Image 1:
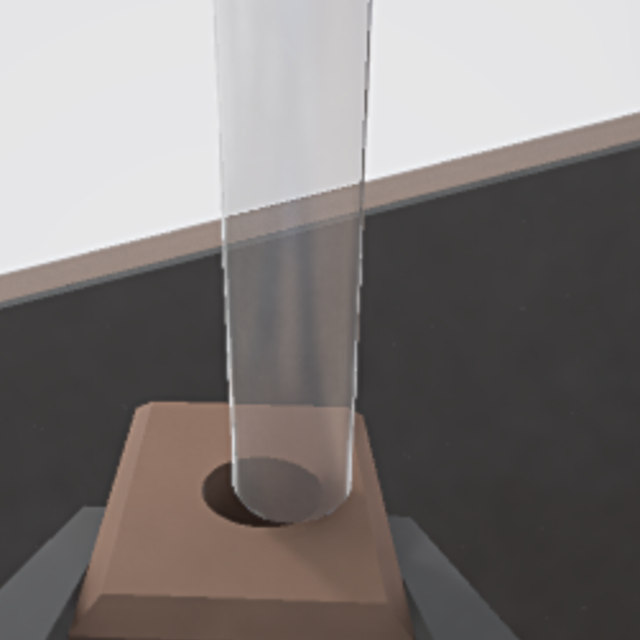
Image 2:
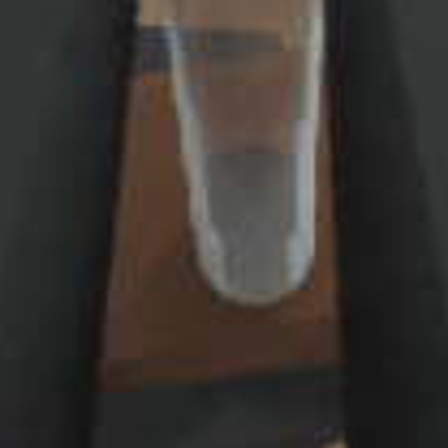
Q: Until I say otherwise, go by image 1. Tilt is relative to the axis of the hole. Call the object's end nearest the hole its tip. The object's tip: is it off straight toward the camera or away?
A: Away, by 2°.

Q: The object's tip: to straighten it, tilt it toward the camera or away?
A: Toward, by 2°.

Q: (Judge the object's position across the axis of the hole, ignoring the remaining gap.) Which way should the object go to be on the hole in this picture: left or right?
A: left

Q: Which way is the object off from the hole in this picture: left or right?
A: right

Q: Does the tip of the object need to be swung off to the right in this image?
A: No.

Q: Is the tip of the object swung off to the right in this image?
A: Yes.

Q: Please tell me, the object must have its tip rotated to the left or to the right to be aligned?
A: To the left.
